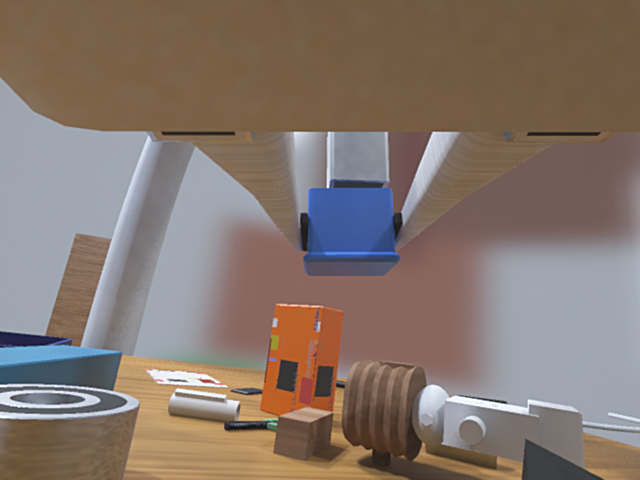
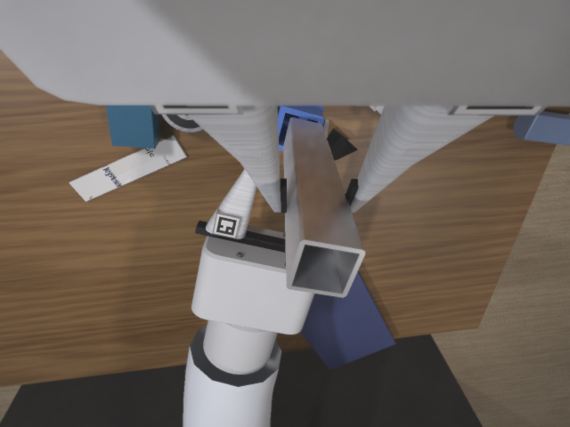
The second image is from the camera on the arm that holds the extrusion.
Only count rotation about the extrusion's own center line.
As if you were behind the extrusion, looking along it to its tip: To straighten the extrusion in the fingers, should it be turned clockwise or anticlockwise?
Anticlockwise

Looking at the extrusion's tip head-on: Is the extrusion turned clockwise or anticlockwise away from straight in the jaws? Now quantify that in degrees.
Anticlockwise, 13°

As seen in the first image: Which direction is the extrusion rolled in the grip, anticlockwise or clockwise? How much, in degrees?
Anticlockwise, 13°
